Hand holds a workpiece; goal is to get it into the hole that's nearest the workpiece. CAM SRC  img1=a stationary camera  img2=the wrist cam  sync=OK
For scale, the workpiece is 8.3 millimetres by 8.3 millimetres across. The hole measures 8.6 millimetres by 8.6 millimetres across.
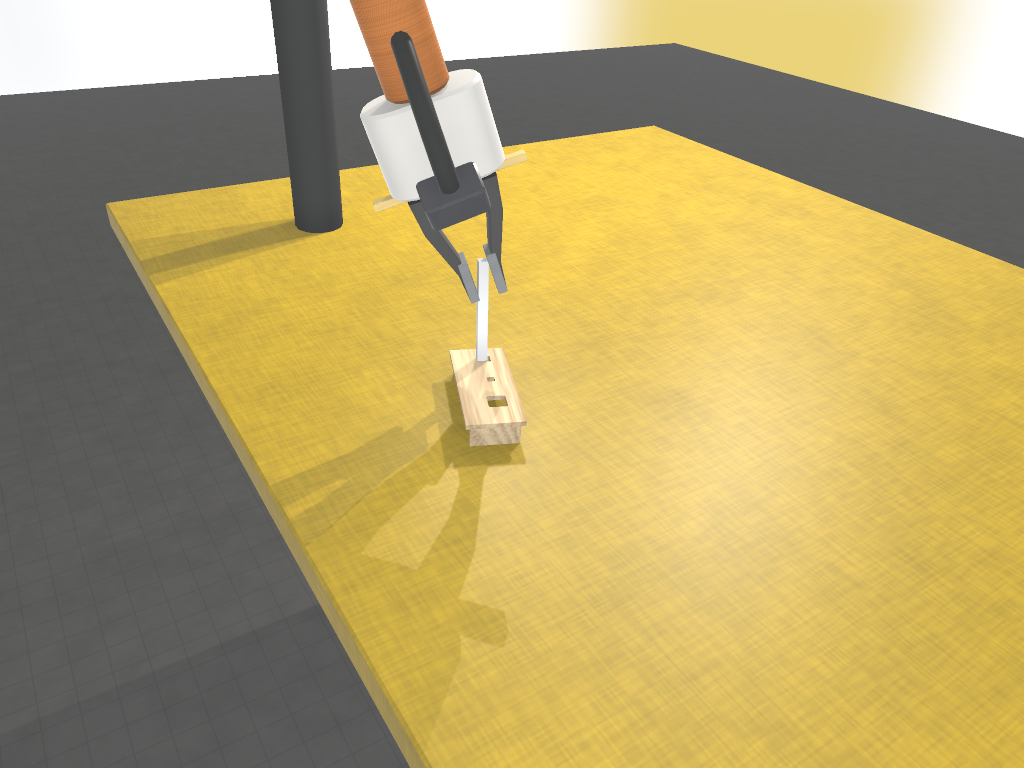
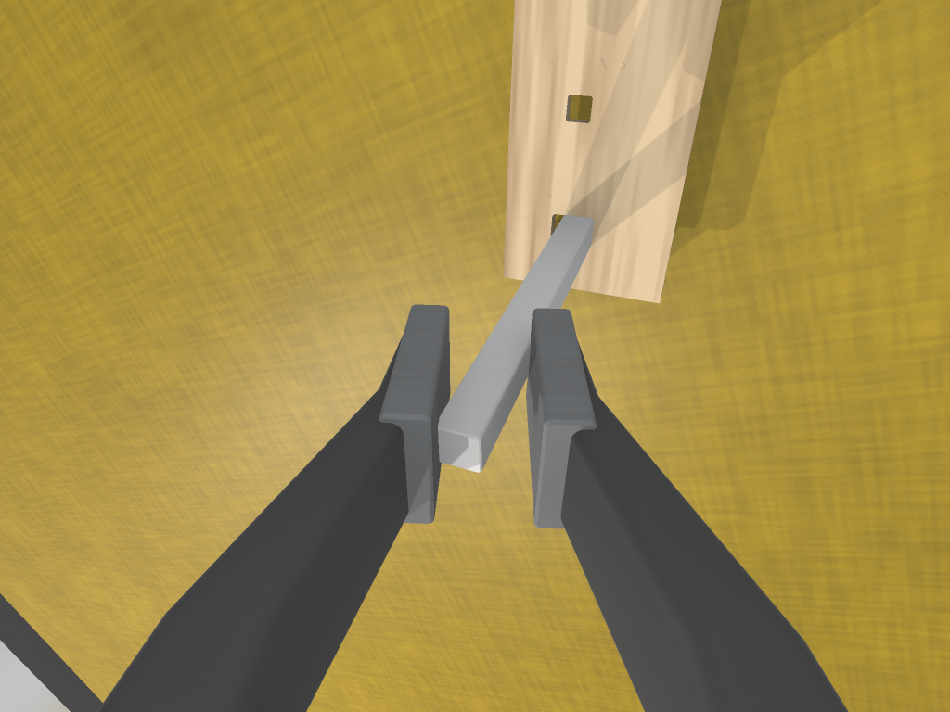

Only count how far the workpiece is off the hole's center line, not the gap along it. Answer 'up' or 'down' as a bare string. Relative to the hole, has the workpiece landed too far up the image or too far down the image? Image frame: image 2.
up
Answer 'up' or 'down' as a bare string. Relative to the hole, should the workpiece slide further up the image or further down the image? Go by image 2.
down
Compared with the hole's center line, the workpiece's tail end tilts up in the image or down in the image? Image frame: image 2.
down
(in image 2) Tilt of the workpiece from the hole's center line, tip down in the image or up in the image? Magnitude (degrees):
up, 5.7°
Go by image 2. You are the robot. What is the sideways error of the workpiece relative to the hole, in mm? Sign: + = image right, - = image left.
+3.0 mm
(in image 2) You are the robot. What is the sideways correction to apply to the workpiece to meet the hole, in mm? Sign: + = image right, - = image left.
-3.0 mm
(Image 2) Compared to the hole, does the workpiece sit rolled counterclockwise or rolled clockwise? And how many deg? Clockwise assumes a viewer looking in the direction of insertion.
0.0°
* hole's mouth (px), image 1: [485, 358]
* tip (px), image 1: [481, 359]
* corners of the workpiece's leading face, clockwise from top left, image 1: [475, 357], [485, 356], [487, 361], [477, 361]
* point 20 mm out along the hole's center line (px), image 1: [485, 337]
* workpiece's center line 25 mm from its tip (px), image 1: [482, 330]
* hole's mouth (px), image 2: [566, 231]
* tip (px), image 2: [577, 230]
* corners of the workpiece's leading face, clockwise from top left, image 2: [563, 214], [594, 218], [591, 246], [561, 242]
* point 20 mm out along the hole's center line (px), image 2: [547, 258]
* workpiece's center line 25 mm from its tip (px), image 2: [553, 274]
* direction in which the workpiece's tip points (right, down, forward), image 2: [0.36, -0.58, 0.73]
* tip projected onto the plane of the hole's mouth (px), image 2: [578, 229]
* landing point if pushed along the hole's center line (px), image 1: [481, 359]
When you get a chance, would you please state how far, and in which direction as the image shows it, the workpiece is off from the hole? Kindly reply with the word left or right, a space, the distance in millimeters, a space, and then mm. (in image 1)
left 2.8 mm
